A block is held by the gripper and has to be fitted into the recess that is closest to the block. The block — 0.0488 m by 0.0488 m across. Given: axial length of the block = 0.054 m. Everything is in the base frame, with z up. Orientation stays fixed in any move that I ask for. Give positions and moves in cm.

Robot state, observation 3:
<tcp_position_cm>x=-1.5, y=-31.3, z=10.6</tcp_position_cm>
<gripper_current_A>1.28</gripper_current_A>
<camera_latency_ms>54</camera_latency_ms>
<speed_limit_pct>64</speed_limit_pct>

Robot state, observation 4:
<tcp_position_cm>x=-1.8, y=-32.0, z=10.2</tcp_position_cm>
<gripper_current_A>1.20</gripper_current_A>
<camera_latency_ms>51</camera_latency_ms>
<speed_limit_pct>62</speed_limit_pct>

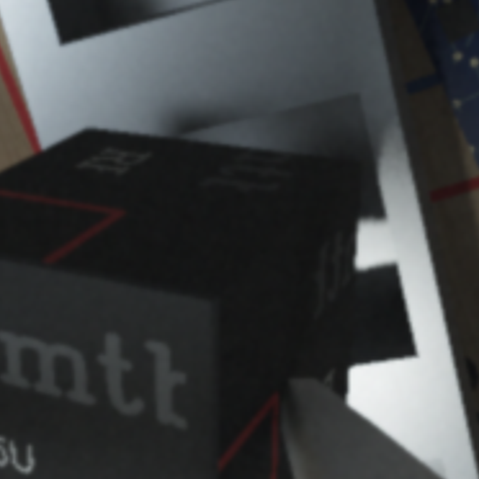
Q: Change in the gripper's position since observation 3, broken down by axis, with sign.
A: x=-0.3, y=-0.7, z=-0.4
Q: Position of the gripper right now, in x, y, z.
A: x=-1.8, y=-32.0, z=10.2
